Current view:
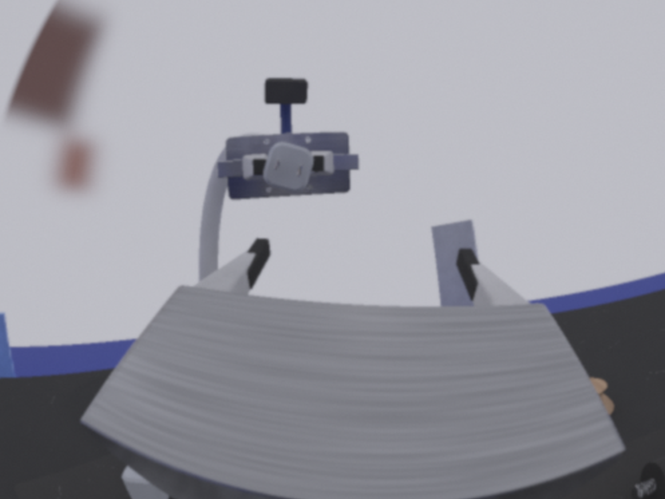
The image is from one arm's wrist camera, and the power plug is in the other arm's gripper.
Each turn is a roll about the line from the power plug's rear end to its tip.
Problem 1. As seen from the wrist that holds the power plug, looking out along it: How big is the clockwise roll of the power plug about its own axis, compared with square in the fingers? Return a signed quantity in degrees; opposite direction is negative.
-19

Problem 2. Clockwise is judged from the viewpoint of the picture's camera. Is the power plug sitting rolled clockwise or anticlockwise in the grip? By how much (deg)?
clockwise, 19°
